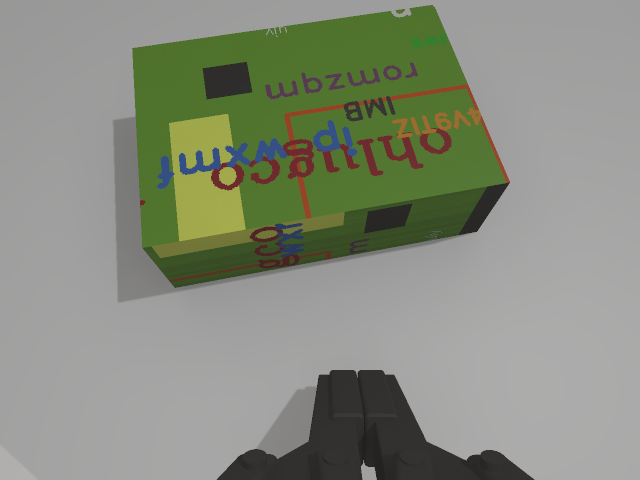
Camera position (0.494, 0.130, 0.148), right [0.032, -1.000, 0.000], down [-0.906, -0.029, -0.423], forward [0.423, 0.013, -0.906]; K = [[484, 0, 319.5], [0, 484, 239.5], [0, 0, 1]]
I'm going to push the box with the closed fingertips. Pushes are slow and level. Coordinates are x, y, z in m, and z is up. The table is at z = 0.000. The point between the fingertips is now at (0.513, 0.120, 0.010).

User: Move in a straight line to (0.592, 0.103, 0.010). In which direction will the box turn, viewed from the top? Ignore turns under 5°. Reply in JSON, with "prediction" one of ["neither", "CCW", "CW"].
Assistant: {"prediction": "CCW"}

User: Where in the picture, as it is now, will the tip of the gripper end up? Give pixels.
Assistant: (405, 154)

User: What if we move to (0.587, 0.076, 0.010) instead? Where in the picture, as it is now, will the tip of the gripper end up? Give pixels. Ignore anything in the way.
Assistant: (488, 170)

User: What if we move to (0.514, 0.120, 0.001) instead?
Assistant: (354, 392)

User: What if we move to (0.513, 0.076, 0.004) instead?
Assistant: (510, 399)

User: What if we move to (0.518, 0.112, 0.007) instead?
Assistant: (384, 374)
